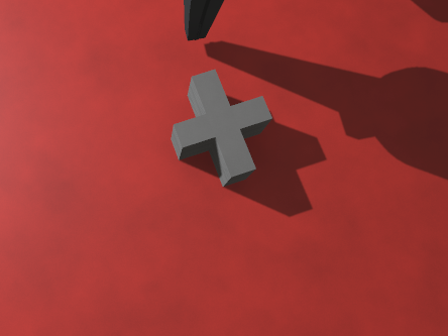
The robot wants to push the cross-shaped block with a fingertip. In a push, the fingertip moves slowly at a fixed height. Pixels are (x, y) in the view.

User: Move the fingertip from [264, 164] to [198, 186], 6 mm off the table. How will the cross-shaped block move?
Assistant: It slides, and turns clockwise by about 50° (seen from above).
